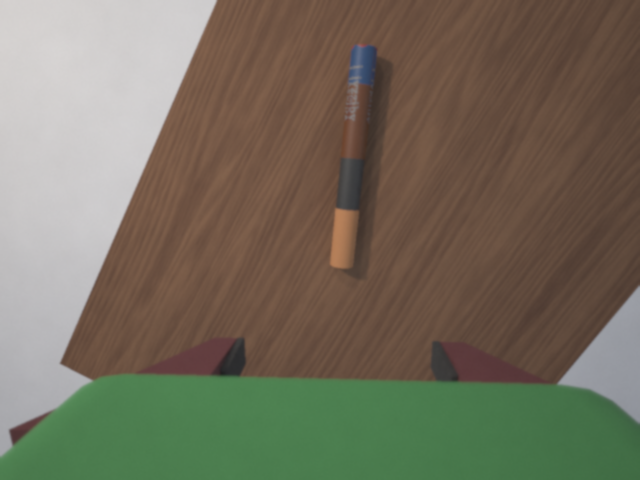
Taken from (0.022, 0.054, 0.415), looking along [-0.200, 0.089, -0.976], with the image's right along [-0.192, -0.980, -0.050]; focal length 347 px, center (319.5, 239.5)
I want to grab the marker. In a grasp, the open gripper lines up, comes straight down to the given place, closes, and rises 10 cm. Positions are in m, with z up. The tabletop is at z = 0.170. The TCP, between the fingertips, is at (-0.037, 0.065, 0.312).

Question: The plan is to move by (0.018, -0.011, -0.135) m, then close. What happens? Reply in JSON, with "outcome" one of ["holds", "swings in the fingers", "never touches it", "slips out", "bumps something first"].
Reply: {"outcome": "holds"}

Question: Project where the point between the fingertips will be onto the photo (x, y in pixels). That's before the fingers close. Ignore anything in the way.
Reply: (348, 223)

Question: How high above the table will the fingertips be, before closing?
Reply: 0.008 m

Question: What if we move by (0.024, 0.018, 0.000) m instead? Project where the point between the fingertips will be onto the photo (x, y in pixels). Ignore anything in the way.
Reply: (267, 291)

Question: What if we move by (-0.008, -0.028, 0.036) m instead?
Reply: (469, 452)

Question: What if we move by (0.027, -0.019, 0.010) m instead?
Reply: (387, 271)

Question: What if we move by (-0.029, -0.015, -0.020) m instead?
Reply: (389, 384)
